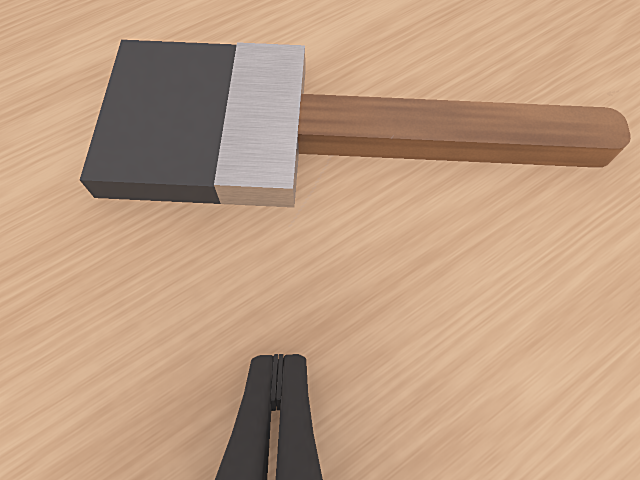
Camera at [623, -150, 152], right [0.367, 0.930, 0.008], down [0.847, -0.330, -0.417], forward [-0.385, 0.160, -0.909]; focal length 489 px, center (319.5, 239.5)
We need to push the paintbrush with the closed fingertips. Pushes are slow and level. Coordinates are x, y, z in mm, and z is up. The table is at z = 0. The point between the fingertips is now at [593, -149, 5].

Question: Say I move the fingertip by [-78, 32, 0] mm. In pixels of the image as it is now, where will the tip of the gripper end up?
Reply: [291, 127]

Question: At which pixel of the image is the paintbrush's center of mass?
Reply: [293, 123]

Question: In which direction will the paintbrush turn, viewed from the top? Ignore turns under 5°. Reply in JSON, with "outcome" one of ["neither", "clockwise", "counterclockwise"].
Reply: {"outcome": "neither"}
